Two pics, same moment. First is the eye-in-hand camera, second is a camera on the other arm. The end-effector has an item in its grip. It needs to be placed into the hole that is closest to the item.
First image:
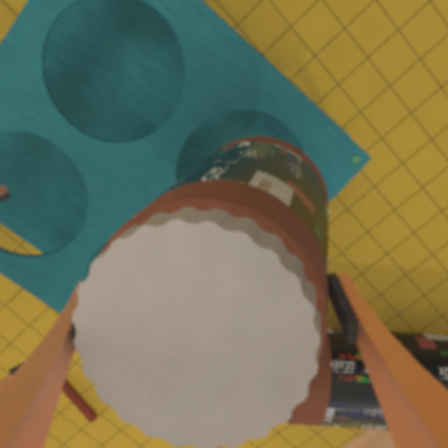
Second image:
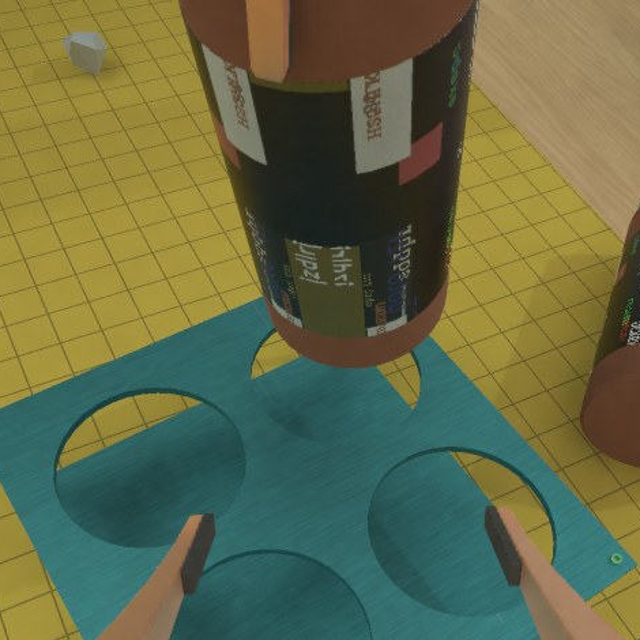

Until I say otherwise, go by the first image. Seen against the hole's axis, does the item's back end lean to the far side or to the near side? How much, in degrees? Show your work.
Leading end at (258, 206)
50 mm back along its center line: (243, 236)
If it were straight, that would be at (269, 249)
The difference has a component of 17.0 px to the near side
At about 2.51 px/mm, that's 17.0 / 2.51 = 6.8 mm
Its back end leans asin(6.8 / 50) = 8° that way, so its leading end points to the far side
=> near side, 8°

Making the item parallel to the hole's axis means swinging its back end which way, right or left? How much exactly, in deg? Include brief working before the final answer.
Leading end at (258, 206)
50 mm back along its center line: (243, 236)
If it were straight, that would be at (269, 249)
The difference has a component of 22.0 px left
At about 2.72 px/mm, that's 22.0 / 2.72 = 8.1 mm
Its back end leans asin(8.1 / 50) = 9° that way, so its leading end points right
=> right, 9°

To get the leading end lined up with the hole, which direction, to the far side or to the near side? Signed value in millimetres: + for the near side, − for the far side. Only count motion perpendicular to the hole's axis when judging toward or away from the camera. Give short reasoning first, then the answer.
The first image: leading end at (258, 206), hole at (241, 177)
The second image: leading end at (356, 292), hole at (336, 372)
Let g be the gap along the axis, d the offset away from the first image's camera, and s the offset to the right in the first image
s ≈ 4.9 mm
In the first image it looks 13.9 mm out along the axis: 0.28 g + 0.96 d - 0.03 s = 13.9
In the second image it looks 27.1 mm out along the axis: 0.64 g + 0.02 d + 0.77 s = 27.1
Solving: g = 36.3 mm, d = 4.0 mm
=> 4.0

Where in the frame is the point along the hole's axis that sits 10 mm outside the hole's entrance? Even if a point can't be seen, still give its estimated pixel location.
(242, 183)

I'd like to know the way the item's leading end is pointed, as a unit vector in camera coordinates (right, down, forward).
[0.19, -0.35, 0.92]

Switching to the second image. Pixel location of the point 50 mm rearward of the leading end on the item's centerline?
(346, 177)

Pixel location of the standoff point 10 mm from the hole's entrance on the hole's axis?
(338, 355)

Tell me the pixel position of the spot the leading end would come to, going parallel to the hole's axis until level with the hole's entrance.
(347, 363)

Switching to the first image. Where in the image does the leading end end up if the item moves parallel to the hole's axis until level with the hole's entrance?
(252, 182)

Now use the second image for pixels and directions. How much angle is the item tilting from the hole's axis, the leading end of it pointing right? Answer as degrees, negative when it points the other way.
7
